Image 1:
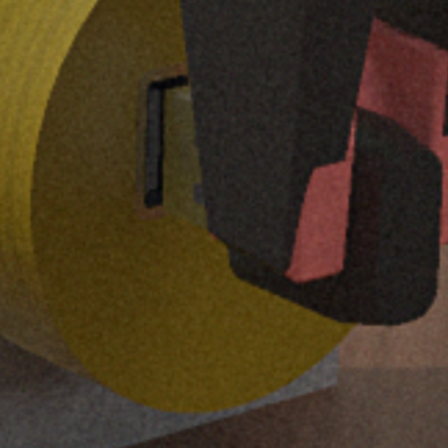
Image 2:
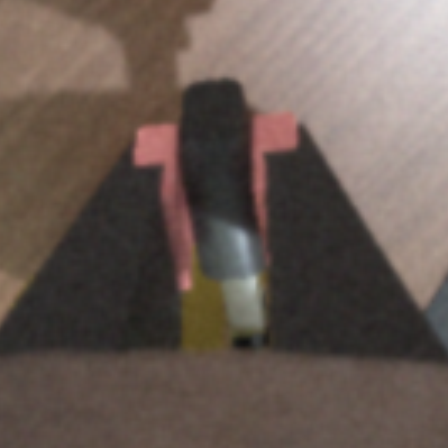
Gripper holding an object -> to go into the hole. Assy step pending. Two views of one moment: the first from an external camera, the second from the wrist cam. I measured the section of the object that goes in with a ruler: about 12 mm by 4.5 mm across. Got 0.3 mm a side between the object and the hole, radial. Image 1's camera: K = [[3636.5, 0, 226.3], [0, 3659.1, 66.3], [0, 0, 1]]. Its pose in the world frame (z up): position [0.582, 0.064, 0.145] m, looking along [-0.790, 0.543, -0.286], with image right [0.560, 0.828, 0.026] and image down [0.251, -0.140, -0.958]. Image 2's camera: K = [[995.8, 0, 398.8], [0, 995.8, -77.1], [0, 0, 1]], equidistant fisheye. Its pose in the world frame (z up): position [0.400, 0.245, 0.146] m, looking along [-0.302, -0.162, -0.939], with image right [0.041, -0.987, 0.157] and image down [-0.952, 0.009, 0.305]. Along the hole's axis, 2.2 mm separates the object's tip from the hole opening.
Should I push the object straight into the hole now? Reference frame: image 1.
Yes. It's lined up and straight, so slide it straight in.
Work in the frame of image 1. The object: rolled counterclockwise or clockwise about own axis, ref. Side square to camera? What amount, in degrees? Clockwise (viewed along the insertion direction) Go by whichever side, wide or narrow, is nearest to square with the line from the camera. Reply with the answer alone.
Counterclockwise, 27°
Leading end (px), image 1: (180, 147)
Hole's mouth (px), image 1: (165, 141)
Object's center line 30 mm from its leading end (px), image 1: (396, 233)
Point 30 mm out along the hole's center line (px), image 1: (379, 226)
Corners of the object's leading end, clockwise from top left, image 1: (163, 90), (200, 81), (197, 203), (161, 212)
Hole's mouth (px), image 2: (249, 319)
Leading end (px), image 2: (247, 307)
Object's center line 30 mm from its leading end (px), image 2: (213, 120)
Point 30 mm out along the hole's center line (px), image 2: (216, 135)
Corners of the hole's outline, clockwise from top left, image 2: (231, 293), (265, 289), (270, 347), (232, 351)
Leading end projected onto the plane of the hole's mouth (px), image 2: (249, 319)
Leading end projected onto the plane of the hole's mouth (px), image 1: (166, 141)
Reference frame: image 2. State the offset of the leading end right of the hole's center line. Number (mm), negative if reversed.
-0.1
